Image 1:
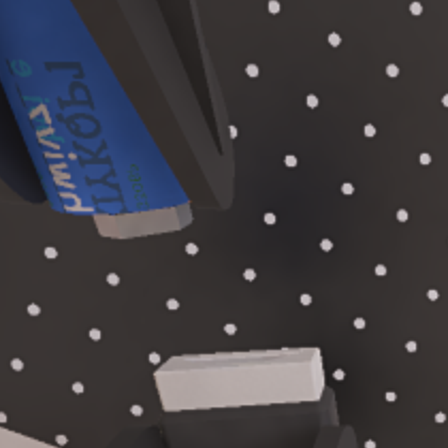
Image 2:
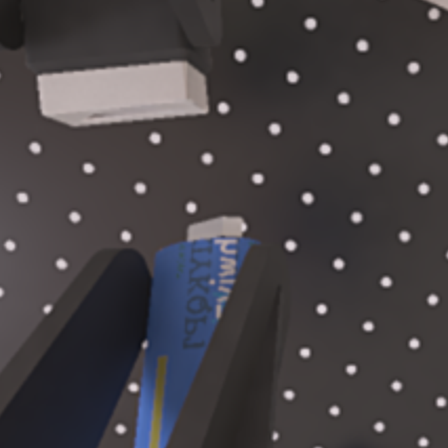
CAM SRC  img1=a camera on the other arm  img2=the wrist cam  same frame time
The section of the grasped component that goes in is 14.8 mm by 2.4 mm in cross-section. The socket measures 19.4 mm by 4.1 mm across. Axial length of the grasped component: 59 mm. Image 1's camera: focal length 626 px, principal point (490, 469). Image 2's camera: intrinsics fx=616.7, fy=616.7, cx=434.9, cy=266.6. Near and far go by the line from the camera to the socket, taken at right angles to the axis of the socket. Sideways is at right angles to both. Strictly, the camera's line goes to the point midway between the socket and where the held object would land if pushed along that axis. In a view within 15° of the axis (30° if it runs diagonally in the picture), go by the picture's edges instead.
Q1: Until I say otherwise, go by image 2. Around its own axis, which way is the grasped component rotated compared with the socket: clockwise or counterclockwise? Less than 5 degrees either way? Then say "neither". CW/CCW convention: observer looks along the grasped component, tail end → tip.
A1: counterclockwise
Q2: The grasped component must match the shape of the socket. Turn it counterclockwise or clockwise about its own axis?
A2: clockwise
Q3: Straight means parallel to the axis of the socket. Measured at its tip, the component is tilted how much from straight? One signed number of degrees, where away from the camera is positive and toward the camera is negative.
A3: +15°
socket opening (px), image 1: (240, 358)
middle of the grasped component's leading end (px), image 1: (150, 231)
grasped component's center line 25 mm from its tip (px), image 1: (98, 59)
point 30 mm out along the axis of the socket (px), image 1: (200, 175)
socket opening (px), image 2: (128, 114)
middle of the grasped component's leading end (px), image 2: (210, 222)
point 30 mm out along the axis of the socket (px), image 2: (146, 271)
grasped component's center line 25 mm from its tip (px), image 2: (200, 348)
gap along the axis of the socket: 21.6 mm
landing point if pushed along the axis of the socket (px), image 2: (198, 113)
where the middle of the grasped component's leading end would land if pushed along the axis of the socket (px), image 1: (182, 355)
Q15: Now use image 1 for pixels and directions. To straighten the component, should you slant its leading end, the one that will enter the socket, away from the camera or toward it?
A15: toward
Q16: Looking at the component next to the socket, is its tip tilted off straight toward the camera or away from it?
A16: Its tip is tilted off away from the camera.
